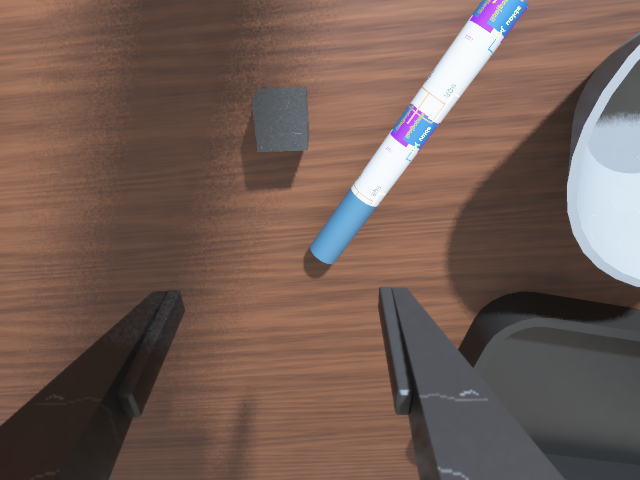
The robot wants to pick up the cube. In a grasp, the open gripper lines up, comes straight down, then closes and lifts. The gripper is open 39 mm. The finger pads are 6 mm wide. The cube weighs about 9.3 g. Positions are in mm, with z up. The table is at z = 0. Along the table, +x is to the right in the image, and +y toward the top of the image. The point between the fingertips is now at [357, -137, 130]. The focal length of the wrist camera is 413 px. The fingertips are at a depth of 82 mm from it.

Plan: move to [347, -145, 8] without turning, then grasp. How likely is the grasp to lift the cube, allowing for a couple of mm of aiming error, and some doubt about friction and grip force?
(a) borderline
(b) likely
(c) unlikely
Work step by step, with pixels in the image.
Open fingertips: [240, 138] and [325, 136]
Their height above the table: 8 mm
Way in: clear.
The fingers overlap it by 14 mm from their tips.
Width at the pads: 21 mm
Once gripped, the pads press on it head-on.
Weight: about 9.3 g
Center of mass: [282, 118], 10 mm horizontally from the middle of where it's gripped
The pads can hold that.
Answer: b
